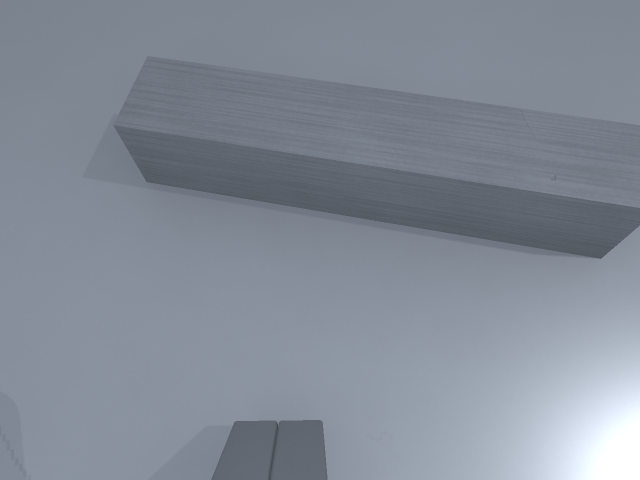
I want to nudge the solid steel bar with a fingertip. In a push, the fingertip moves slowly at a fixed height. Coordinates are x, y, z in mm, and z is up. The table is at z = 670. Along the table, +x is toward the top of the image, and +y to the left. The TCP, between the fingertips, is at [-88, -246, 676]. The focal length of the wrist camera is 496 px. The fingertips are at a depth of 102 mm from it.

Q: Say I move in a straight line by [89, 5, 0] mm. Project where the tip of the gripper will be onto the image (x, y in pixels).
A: [274, 121]

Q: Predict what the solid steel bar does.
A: It slides, and turns clockwise by about 30° (seen from above).

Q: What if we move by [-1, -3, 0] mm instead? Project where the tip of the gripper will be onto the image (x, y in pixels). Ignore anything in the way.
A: [293, 469]

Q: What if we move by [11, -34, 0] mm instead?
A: [439, 403]
